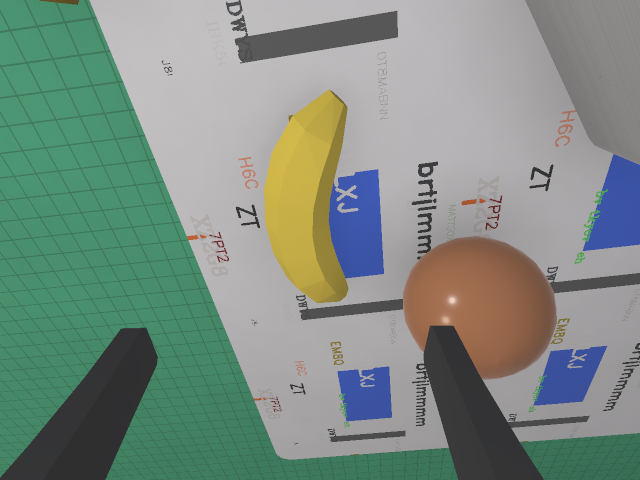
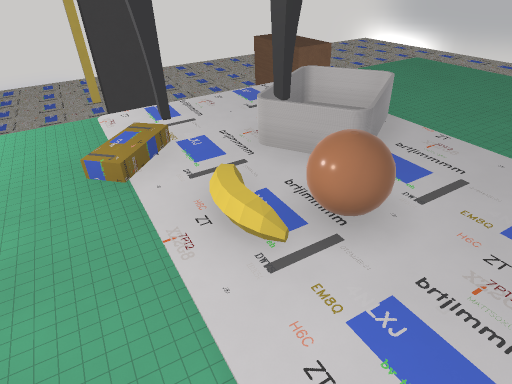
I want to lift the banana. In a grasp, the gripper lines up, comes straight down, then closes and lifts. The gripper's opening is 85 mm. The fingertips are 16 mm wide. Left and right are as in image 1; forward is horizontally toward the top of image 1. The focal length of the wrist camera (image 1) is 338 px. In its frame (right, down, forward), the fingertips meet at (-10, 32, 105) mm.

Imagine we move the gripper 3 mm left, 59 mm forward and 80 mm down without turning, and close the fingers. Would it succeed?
No

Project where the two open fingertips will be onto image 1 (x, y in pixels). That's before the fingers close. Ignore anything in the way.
(187, 95) and (390, 93)

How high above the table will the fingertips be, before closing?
13 mm
